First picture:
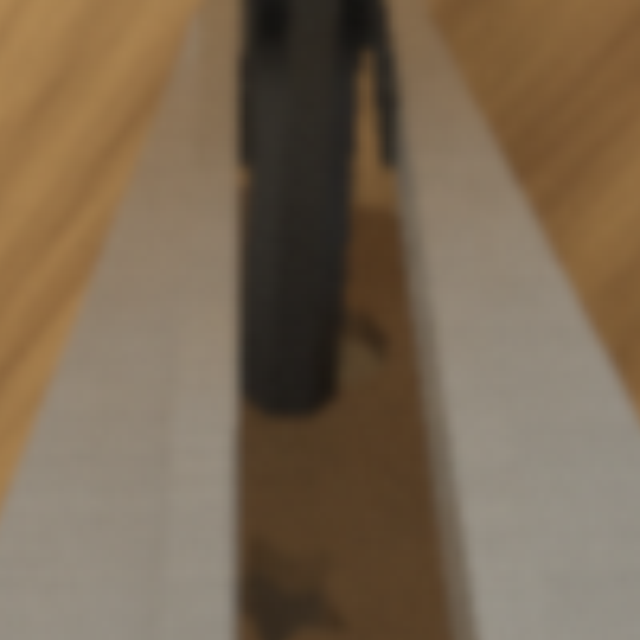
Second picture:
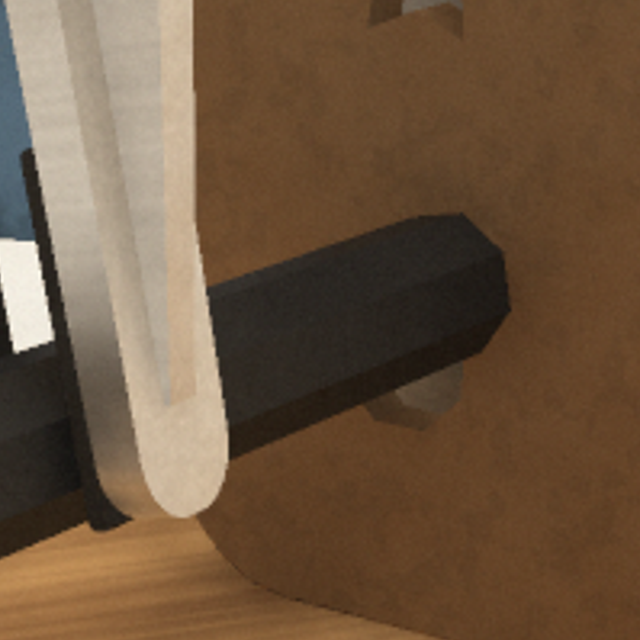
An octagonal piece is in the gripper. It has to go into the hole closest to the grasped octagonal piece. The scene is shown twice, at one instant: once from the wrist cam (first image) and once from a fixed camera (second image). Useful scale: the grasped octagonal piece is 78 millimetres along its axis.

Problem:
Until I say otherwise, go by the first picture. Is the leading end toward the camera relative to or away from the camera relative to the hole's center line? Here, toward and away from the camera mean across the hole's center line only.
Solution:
toward
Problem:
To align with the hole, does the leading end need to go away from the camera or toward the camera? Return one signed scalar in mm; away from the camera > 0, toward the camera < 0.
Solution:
6.9
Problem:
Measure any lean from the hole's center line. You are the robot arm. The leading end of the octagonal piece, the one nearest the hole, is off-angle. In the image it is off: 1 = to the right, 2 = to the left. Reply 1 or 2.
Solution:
2
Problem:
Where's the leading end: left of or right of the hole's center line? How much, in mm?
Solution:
left, 6.1 mm
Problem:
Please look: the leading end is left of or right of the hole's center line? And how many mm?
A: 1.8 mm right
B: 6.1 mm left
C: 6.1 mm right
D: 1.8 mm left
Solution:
B
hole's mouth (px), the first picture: [337, 344]
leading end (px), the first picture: [287, 378]
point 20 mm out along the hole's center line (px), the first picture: [340, 215]
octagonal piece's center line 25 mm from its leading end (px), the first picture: [297, 214]
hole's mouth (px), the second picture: [401, 358]
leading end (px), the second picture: [447, 284]
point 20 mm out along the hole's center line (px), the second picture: [279, 413]
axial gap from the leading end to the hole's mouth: 1.0 mm
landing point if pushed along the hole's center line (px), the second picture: [453, 282]
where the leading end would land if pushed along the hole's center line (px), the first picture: [287, 385]
